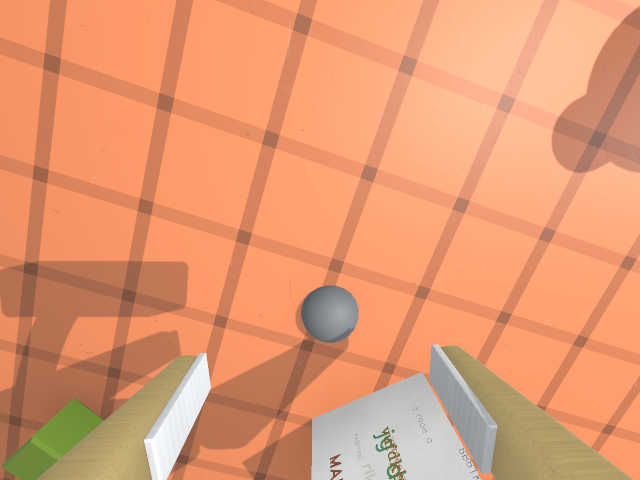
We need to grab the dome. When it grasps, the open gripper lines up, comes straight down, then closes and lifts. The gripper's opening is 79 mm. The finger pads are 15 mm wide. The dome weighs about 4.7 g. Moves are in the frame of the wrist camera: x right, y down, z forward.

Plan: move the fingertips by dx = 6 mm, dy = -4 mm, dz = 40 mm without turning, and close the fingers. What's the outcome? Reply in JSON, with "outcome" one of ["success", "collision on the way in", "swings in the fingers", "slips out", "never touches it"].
{"outcome": "slips out"}
